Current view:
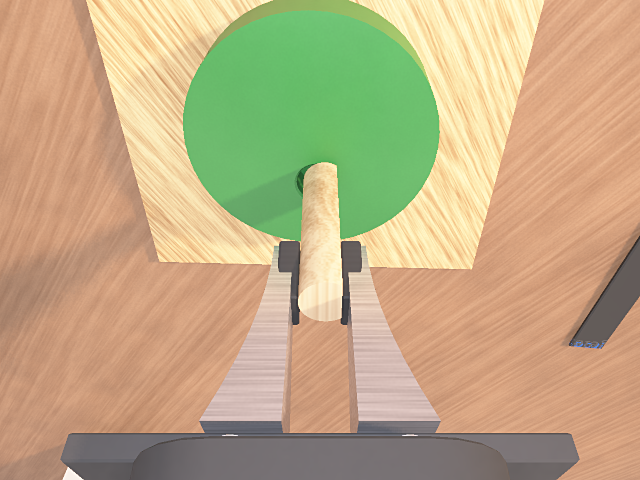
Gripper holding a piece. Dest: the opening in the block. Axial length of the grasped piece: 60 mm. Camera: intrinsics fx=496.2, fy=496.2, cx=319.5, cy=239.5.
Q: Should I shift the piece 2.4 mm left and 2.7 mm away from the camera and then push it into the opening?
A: Yes. It's already straight, so go ahead.
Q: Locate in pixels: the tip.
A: [324, 180]
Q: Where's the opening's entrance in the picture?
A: [317, 183]
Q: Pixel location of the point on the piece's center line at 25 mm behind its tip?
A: [324, 223]
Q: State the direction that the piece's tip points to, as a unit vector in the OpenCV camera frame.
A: [0.00, -0.64, 0.77]
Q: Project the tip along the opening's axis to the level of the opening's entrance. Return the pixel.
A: [324, 177]
